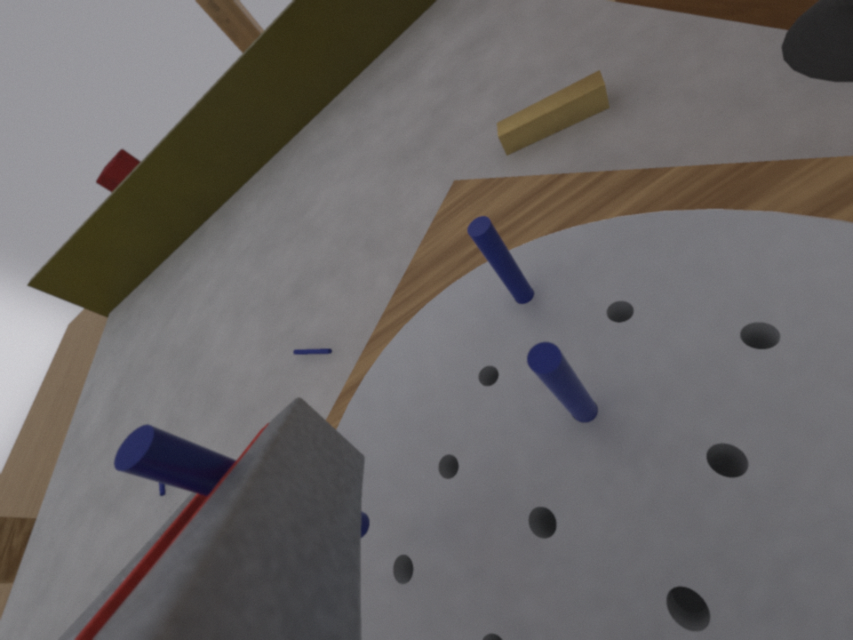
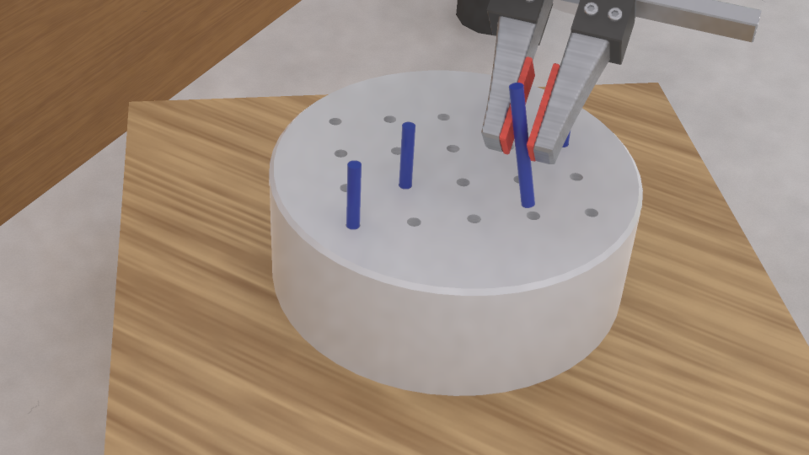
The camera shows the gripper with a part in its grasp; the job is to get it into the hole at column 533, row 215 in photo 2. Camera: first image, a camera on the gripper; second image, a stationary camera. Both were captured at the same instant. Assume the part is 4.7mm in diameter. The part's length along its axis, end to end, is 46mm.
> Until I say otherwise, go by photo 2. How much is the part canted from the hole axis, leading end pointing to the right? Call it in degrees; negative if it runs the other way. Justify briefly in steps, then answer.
Leading end at [528, 204]
30 mm back along its center line: [520, 128]
If it were straight, that would be at [538, 131]
The difference has a component of 18.5 px to the left
At about 3.09 px/mm, that's 18.5 / 3.09 = 6.0 mm
Its tail end leans asin(6.0 / 30) = 12° that way, so its leading end points to the right
So: 12

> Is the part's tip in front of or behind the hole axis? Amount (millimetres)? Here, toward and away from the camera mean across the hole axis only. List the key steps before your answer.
Photo 2: leading end at [528, 204], hole at [533, 215]
Photo 1: leading end at [358, 525], hole at [403, 569]
Let g be the gap along the axis, d the offset away from photo 2's camera, and s the offset to the right in photo 2
s ≈ -2.3 mm
In photo 2 it looks 3.6 mm out along the axis: 0.79 g + 0.61 d = 3.6
In photo 1 it looks 8.3 mm out along the axis: 0.57 g - 0.5 d + 0.65 s = 8.3
Solving: g = 10.5 mm, d = -7.7 mm
So: In front, 7.7 mm

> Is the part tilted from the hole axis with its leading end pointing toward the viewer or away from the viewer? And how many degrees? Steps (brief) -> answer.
Leading end at [528, 204]
30 mm back along its center line: [520, 128]
If it were straight, that would be at [538, 131]
The difference has a component of 1.7 px away from the viewer
At about 1.72 px/mm, that's 1.7 / 1.72 = 1.0 mm
Its tail end leans asin(1.0 / 30) = 2° that way, so its leading end points toward the viewer
So: Toward, 2°
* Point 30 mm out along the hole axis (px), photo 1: [280, 577]
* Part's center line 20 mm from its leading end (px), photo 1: [293, 502]
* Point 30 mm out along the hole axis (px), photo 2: [543, 145]
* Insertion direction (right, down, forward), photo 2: [-0.05, 0.77, 0.63]
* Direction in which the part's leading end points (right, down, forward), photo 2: [0.14, 0.81, 0.58]
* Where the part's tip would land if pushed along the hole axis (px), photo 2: [524, 228]
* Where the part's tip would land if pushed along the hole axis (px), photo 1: [391, 527]

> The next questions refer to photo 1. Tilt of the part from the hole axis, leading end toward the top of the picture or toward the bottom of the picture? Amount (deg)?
Down, 6°

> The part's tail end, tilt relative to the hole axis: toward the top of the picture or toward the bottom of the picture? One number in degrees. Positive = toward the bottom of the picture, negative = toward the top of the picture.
-6

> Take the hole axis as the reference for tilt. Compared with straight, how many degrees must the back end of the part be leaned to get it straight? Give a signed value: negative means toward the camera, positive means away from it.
+10°

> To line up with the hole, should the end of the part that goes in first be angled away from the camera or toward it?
toward
